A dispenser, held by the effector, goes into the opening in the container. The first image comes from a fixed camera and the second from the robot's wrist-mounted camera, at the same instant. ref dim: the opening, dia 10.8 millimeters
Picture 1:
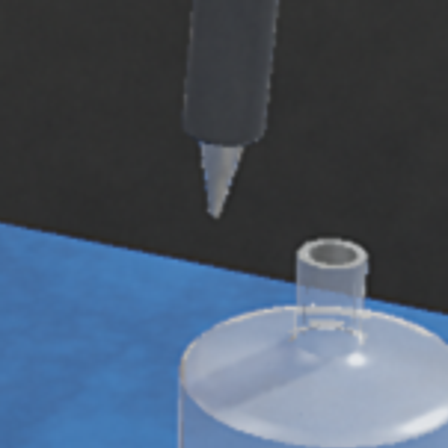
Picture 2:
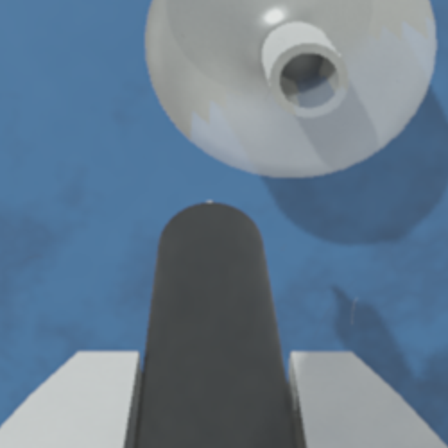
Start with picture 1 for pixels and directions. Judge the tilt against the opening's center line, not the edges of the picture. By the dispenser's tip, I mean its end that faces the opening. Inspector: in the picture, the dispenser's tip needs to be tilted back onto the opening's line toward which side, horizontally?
Right
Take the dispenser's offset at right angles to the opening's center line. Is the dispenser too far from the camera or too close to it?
Too far from the camera, by 17.6 mm.
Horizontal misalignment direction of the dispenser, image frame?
left
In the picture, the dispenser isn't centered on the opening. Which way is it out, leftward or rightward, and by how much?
Leftward, 26.0 mm
